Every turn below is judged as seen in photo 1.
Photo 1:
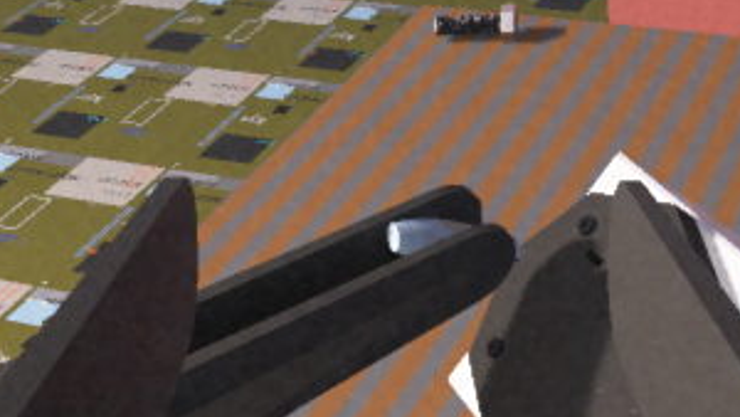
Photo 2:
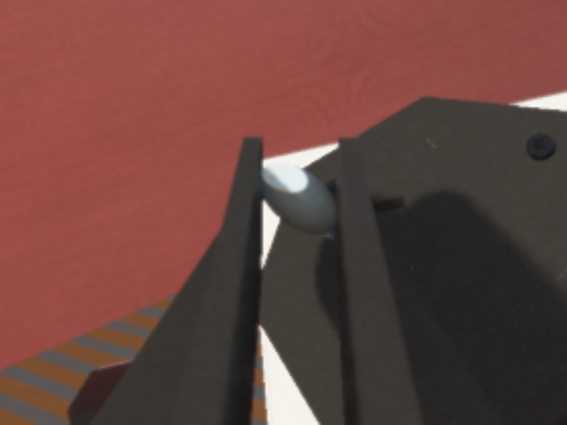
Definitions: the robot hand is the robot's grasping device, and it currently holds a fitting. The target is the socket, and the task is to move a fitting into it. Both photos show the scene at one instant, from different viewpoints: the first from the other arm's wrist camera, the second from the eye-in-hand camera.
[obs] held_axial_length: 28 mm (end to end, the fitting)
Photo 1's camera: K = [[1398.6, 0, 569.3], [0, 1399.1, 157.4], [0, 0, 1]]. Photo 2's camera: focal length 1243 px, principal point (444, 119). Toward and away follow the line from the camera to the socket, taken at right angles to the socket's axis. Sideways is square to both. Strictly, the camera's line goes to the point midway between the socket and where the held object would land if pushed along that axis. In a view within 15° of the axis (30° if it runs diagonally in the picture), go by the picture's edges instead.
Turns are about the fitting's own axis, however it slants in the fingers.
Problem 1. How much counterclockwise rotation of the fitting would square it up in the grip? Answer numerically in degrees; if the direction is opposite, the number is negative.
21
